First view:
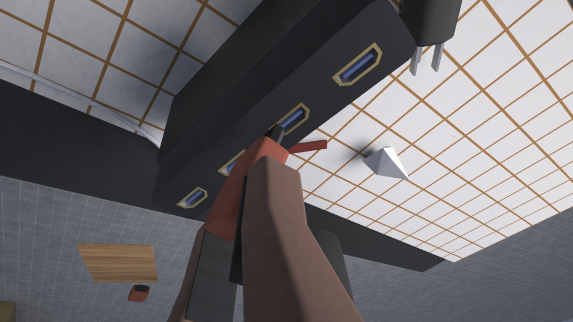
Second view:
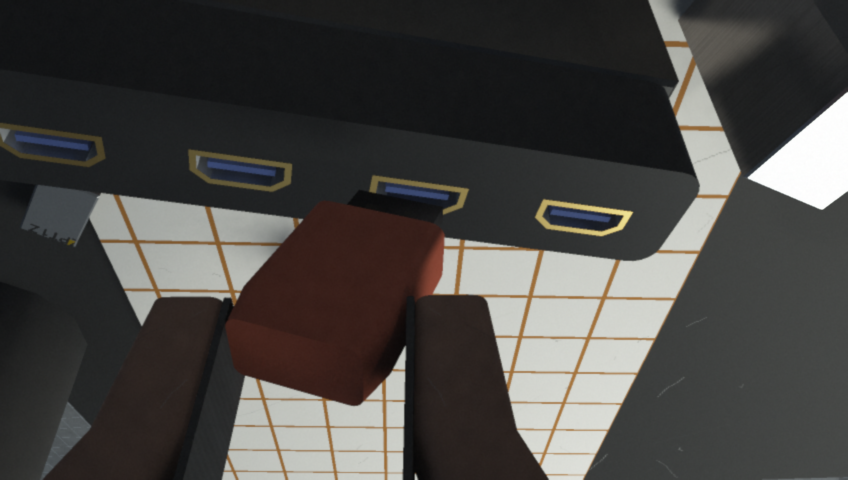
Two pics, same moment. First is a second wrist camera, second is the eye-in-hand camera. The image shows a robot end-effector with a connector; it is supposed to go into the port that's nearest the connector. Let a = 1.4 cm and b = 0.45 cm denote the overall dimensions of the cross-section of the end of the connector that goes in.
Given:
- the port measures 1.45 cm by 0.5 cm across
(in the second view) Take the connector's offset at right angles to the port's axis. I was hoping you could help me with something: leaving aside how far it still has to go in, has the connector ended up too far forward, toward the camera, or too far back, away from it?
forward
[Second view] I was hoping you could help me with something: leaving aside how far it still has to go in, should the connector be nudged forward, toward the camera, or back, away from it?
back
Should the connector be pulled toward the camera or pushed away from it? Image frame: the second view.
pushed
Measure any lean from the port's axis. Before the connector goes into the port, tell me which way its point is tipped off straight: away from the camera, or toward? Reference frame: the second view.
Away
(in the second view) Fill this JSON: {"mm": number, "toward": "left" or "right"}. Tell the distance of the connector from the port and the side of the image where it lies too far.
{"mm": 2.7, "toward": "left"}
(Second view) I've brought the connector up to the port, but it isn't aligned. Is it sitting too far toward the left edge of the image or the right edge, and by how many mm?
The left edge, 2.7 mm
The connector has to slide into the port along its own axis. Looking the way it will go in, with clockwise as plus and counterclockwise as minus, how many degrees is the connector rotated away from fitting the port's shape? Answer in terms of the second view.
-11.8°
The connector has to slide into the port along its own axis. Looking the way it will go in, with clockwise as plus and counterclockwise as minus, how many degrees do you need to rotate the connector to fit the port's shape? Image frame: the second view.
+11.8°
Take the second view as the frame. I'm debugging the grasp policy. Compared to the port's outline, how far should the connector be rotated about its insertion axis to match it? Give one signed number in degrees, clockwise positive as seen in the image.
11.8°
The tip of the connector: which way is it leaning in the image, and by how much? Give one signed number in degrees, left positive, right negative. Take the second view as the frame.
-19.0°
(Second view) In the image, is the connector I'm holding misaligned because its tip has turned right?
Yes
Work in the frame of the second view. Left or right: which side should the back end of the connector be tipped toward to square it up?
Right
